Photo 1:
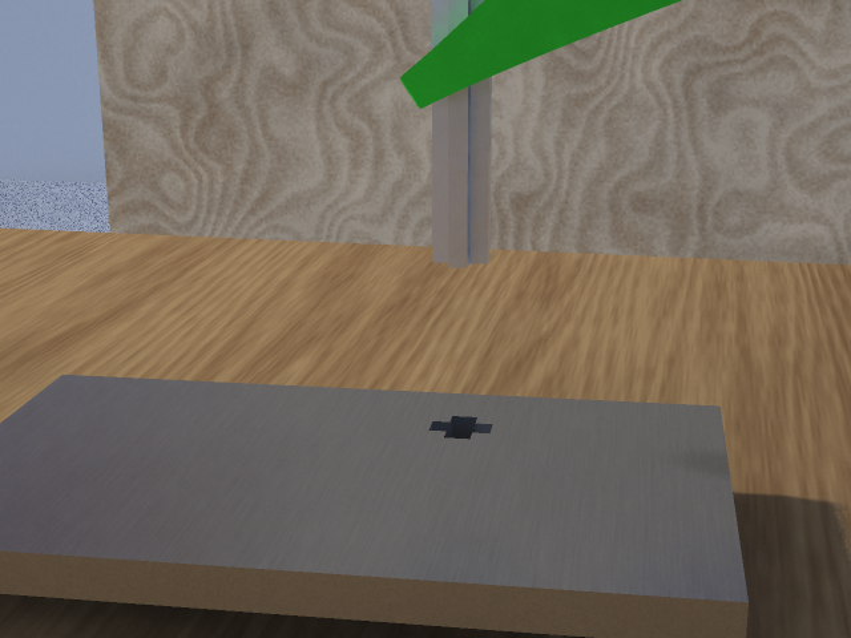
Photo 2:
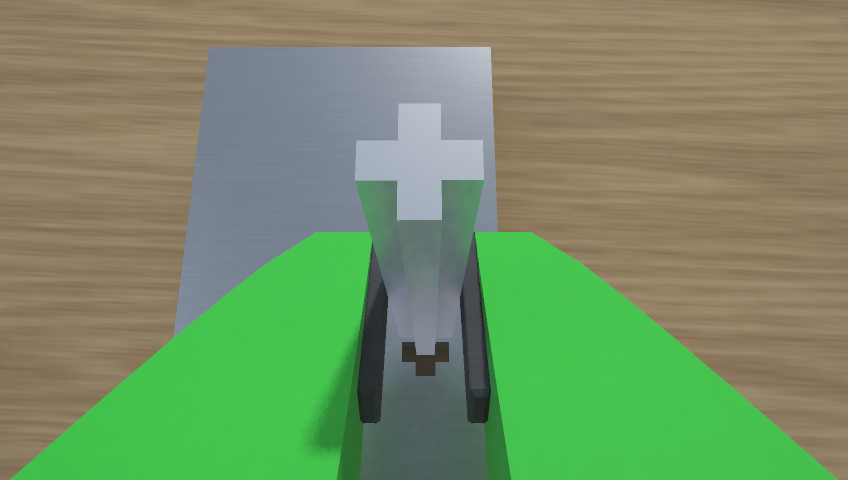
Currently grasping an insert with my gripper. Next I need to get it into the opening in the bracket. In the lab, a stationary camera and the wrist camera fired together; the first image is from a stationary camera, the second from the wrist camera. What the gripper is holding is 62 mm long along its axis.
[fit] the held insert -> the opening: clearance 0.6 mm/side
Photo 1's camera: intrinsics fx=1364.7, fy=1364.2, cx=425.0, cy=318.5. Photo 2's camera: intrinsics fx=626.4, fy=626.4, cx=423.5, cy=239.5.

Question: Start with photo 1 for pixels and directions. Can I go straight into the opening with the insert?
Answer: Yes. It's lined up and straight, so guide it straight in.
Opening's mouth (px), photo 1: (461, 427)
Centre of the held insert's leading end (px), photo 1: (461, 260)
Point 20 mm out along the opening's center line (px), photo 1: (461, 301)
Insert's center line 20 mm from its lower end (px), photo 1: (461, 125)
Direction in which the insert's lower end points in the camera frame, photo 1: [0.01, 0.96, 0.29]
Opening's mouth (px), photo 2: (425, 352)
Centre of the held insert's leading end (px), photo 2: (425, 328)
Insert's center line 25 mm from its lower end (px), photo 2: (424, 292)
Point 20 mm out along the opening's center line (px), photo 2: (425, 335)
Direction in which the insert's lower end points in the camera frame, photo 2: [0.01, 0.31, 0.95]
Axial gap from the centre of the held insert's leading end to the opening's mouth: 26.2 mm
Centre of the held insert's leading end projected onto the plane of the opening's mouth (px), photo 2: (425, 352)
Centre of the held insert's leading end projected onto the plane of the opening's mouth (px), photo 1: (460, 427)
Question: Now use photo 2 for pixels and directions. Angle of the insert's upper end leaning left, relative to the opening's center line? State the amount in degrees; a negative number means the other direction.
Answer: 1
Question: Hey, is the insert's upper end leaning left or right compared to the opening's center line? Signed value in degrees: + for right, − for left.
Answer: -1
